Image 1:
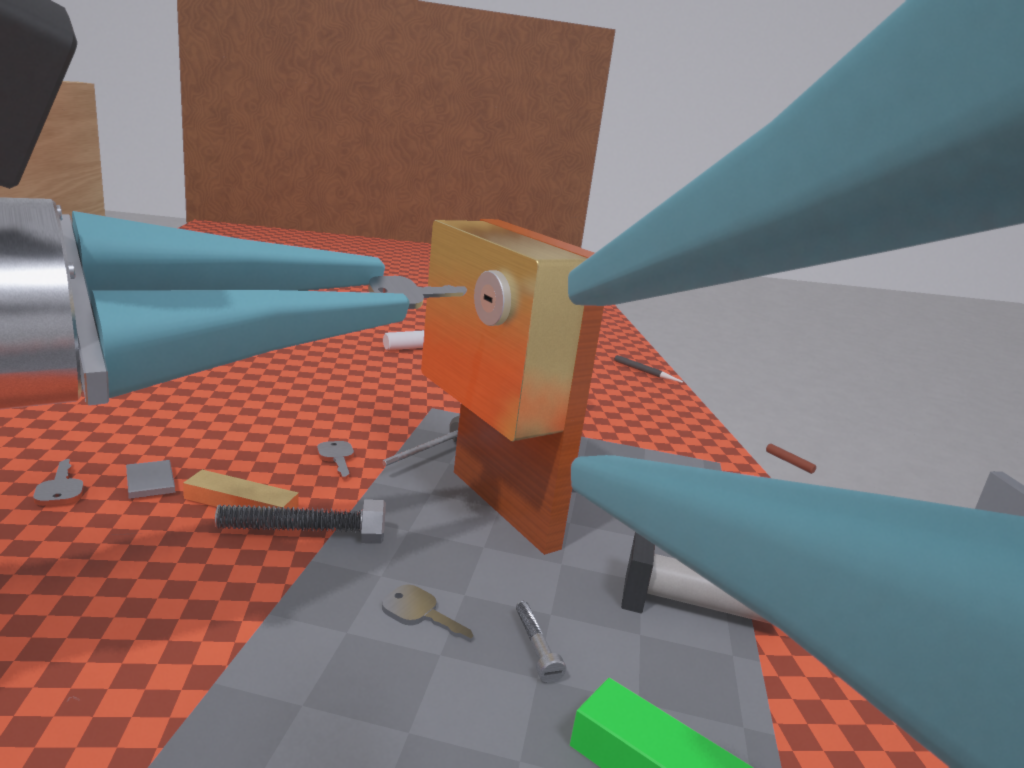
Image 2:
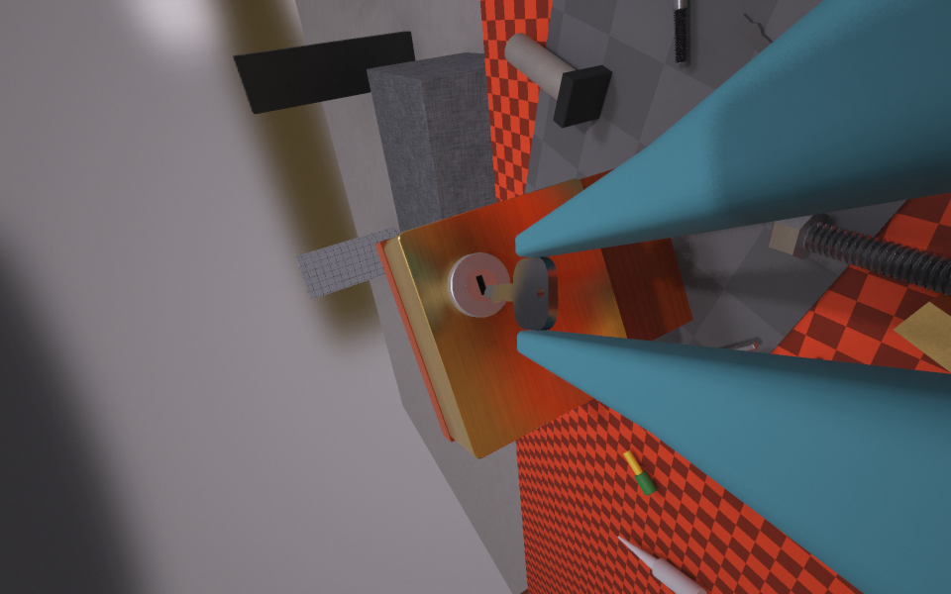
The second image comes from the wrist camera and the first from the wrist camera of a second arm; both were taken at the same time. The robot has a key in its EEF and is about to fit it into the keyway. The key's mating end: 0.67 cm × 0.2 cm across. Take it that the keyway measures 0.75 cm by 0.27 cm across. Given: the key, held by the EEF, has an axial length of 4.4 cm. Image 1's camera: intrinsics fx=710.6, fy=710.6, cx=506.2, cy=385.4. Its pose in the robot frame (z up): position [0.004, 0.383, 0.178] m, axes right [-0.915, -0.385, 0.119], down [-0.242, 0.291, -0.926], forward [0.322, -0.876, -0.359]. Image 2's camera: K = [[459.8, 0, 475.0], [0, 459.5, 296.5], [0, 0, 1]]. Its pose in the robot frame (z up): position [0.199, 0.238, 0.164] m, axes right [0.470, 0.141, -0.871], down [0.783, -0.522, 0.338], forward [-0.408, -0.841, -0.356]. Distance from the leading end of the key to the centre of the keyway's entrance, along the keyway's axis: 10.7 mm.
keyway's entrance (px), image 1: (488, 298)
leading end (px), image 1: (465, 289)
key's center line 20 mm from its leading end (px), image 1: (425, 291)
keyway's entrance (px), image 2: (481, 284)
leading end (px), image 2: (487, 294)
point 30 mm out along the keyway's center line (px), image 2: (518, 282)
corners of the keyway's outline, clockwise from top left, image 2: (475, 276), (481, 274), (487, 292), (481, 295)
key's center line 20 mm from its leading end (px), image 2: (512, 294)
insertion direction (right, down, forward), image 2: [-0.38, 0.01, 0.93]
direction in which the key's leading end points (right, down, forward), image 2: [-0.38, 0.01, 0.93]
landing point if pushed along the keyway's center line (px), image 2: (475, 295)
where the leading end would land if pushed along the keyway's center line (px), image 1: (485, 288)
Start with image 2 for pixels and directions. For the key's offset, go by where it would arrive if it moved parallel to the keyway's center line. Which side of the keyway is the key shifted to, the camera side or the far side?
The camera side, 2.7 mm.
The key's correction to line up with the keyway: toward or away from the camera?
Away
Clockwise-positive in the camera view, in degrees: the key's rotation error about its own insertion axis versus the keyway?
19°
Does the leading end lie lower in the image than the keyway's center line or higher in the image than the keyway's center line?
lower
